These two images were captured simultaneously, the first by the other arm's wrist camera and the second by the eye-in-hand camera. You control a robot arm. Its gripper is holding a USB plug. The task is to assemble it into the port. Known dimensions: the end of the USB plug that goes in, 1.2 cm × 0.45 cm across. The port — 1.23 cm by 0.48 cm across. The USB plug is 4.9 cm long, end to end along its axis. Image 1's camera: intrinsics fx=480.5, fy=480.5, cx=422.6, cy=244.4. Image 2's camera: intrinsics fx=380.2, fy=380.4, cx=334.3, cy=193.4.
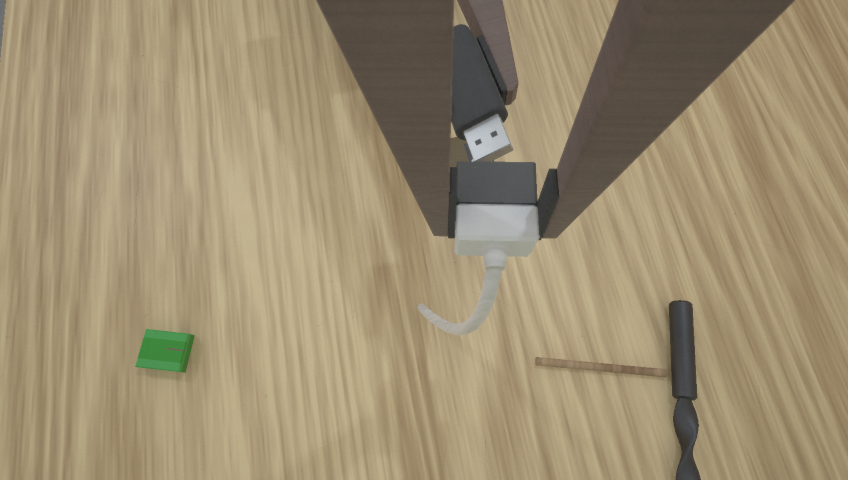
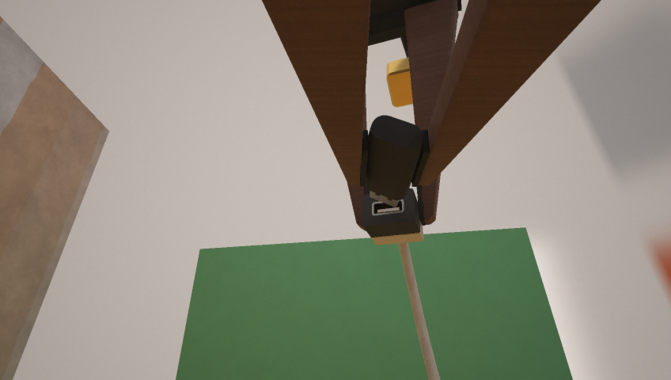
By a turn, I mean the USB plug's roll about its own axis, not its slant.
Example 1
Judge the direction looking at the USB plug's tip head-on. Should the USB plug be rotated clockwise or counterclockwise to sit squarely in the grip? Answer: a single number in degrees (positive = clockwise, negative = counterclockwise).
24
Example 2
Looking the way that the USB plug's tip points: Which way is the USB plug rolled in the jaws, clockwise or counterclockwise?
clockwise
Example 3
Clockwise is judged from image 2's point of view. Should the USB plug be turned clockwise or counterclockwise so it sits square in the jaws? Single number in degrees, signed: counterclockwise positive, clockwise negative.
24
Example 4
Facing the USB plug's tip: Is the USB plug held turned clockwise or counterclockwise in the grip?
counterclockwise
